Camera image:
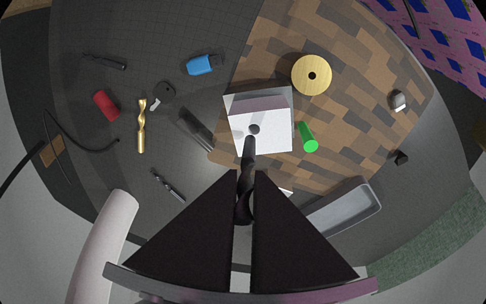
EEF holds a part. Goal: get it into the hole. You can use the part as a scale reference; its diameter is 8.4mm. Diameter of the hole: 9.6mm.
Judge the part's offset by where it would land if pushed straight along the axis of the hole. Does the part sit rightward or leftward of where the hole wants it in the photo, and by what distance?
Leftward, 2.4 mm

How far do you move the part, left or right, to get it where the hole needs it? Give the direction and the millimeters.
2.4 mm right

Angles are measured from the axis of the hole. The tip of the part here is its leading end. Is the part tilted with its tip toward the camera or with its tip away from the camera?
It's tilted 13.8° with its tip away from the camera.

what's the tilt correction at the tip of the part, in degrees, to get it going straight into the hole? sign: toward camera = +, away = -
+13.8°

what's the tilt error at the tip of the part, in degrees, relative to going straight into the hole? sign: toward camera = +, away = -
-13.8°

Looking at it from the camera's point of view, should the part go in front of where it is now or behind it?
front
